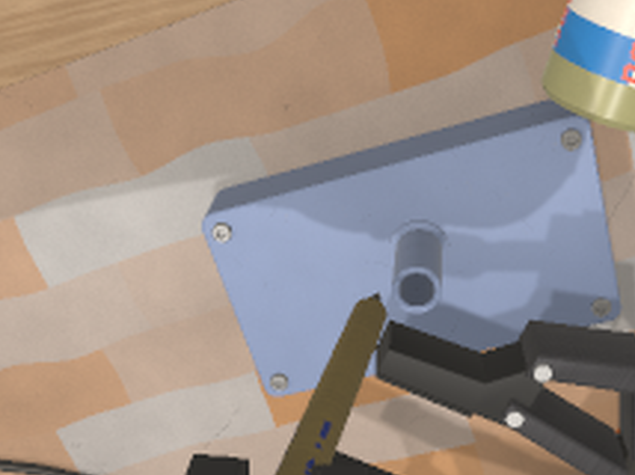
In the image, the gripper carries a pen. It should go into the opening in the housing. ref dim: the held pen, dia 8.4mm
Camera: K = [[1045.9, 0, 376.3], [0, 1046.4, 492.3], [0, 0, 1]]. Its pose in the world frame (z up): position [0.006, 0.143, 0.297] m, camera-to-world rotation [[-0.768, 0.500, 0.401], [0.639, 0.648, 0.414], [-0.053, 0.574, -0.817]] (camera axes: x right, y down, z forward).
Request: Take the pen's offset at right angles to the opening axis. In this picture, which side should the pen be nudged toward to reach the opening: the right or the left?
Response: It should be nudged toward the right.
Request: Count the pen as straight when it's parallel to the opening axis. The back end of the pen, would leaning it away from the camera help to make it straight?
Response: Yes
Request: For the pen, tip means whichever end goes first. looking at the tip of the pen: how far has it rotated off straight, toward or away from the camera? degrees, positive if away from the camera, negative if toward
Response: +4.2°
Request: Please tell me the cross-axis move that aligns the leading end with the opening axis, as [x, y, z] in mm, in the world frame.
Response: [-7.5, 6.1, 0.0]
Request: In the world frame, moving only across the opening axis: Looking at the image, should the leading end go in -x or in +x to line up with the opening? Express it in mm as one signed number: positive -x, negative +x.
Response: 7.5
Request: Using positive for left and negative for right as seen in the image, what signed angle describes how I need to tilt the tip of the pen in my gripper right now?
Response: 5.7°
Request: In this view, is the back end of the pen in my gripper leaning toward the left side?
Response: Yes
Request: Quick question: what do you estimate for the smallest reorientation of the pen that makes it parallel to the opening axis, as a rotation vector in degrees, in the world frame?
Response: [-7, -1, 0]
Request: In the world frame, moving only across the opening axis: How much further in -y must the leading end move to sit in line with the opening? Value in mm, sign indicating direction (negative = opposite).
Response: -6.1
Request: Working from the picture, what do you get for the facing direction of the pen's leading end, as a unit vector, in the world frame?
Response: [-0.02, 0.12, -0.99]
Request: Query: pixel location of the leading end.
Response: (378, 293)
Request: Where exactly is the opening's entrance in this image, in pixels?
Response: (416, 291)
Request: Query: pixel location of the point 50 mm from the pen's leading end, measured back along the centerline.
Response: (344, 373)
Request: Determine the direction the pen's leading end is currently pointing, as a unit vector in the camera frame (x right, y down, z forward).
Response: [0.15, -0.50, 0.85]
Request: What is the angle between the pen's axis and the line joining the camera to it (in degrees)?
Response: 21.3°
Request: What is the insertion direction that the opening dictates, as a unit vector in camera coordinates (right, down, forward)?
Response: [0.05, -0.57, 0.82]
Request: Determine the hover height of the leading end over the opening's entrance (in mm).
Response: 1.9 mm
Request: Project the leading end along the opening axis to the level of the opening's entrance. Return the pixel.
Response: (378, 290)
